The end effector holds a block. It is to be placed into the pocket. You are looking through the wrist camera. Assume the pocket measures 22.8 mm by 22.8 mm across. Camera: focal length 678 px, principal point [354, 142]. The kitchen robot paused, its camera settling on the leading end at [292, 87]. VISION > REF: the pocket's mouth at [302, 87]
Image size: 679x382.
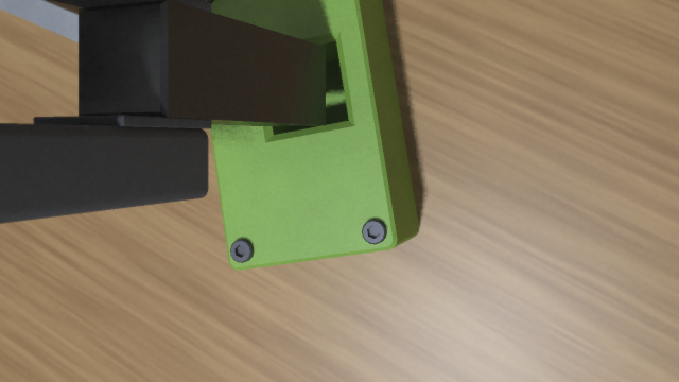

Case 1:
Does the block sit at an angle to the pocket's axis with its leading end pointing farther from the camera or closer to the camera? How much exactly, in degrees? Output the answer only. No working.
Closer, 7°
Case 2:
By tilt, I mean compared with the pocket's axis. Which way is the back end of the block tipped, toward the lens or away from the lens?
Away from the lens
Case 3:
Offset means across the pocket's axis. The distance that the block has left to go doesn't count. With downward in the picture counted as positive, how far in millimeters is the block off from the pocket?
+0.8 mm
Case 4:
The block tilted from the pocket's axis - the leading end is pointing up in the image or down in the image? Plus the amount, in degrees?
Up, 5°
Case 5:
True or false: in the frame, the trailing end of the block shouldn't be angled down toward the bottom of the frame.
True
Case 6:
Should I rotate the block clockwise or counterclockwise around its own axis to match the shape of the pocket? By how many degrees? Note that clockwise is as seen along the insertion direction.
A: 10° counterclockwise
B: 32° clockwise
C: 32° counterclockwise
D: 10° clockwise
A
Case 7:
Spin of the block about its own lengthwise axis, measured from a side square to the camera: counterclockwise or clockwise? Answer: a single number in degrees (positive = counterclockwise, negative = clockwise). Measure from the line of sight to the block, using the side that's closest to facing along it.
10
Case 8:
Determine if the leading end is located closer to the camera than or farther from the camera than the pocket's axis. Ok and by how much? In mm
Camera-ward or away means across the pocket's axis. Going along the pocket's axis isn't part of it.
Farther, 1.3 mm
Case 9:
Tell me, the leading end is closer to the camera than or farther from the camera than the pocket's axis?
Farther
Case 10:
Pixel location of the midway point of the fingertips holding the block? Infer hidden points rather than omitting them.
[171, 68]
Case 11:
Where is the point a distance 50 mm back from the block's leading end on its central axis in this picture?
[177, 69]
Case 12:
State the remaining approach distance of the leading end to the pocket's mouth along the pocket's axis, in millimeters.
3.6 mm
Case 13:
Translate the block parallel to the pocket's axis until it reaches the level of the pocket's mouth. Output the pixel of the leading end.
[297, 89]
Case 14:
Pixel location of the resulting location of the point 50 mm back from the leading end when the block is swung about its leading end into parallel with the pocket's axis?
[206, 59]
